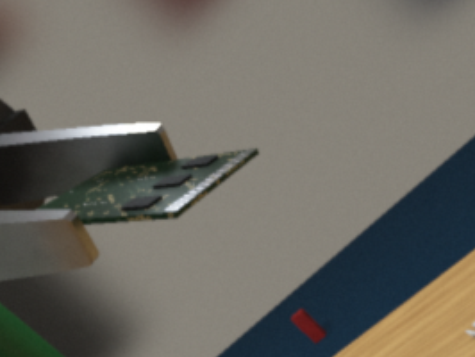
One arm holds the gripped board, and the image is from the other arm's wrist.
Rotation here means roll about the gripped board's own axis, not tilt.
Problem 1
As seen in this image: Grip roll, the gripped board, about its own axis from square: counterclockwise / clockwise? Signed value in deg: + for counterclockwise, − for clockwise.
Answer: -9.9
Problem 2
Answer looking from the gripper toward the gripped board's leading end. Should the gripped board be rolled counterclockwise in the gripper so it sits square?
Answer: no
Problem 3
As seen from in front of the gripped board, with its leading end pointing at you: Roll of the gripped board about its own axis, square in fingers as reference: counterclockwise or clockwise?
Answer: clockwise
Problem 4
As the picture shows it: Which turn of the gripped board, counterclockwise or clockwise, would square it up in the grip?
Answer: counterclockwise
